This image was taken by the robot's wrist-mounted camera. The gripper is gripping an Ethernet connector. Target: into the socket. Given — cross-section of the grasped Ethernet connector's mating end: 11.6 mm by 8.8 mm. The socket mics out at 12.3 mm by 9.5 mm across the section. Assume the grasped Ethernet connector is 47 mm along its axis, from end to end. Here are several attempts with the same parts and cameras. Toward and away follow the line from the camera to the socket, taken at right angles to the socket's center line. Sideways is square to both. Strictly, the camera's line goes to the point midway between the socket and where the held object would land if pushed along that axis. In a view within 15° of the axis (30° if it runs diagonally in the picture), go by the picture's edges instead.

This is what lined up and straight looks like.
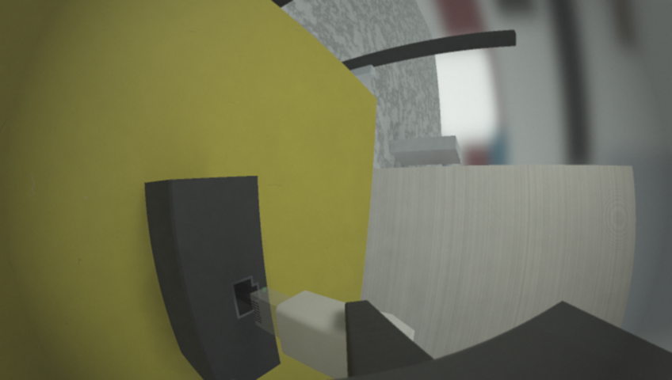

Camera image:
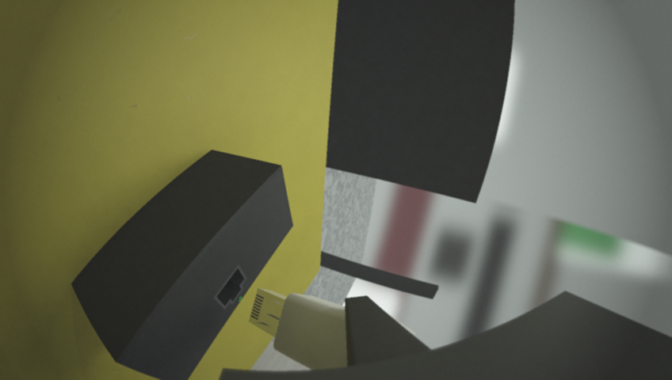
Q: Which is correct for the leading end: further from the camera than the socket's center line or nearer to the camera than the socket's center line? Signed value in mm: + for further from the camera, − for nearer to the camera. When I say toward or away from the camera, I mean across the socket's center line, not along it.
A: 3.2
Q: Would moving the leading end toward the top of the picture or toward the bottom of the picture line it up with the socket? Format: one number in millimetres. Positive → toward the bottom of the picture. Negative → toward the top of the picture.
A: -0.7
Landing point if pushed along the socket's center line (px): [234, 291]

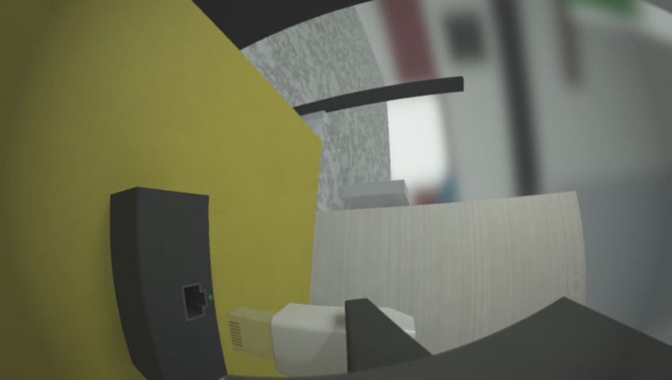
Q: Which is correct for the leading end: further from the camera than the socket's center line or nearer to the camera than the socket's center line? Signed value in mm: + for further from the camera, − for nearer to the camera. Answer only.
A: -4.6
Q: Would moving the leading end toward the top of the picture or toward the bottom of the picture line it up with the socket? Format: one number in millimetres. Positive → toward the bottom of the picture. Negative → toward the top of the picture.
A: -3.1
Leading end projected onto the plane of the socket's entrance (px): [181, 305]

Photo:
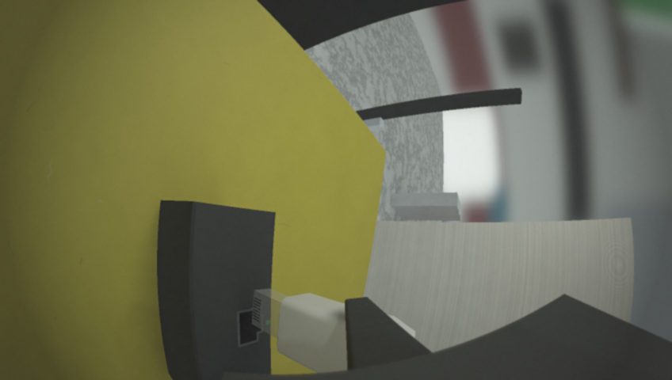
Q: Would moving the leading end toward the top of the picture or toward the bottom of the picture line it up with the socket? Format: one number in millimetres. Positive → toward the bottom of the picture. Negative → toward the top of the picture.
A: 8.7
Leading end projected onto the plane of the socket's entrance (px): [249, 300]

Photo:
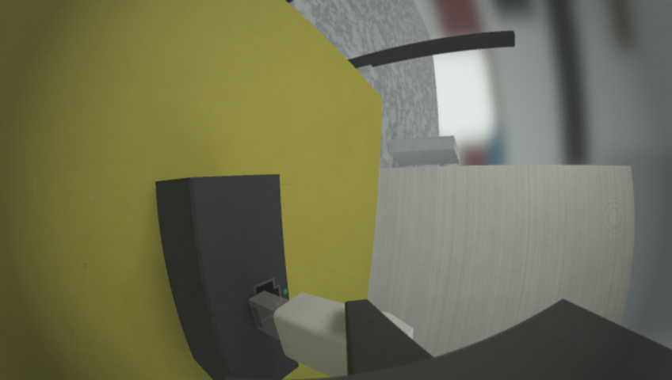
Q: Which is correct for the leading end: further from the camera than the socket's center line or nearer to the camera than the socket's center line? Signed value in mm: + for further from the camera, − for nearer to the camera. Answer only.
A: -1.9
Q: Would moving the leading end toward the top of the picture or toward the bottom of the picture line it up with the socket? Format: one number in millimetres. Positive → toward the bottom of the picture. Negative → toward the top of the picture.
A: -3.9
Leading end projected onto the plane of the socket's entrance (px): [258, 308]

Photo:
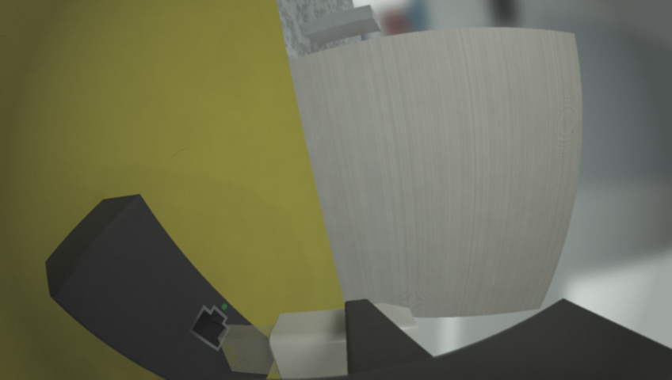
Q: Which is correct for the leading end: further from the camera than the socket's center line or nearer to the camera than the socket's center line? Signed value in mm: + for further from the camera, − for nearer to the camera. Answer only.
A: -0.4
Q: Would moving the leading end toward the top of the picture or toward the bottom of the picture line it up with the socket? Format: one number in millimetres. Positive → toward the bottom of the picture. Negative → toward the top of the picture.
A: -2.9
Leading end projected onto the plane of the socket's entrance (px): [206, 337]

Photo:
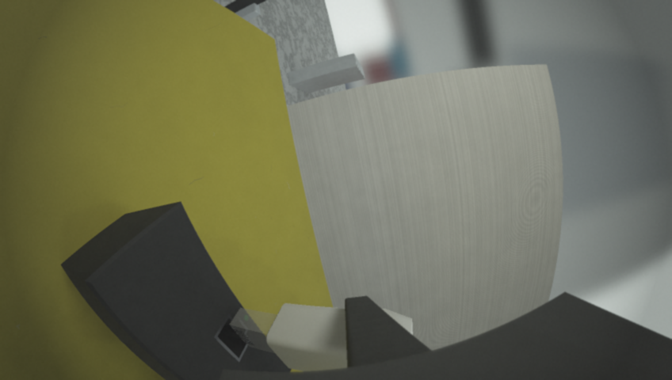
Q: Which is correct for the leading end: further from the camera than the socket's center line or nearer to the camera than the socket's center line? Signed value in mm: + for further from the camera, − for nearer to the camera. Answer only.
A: 0.5
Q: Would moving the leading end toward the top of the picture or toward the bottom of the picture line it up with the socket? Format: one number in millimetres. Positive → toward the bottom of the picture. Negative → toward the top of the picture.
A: 4.2
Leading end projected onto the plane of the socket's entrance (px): [236, 326]
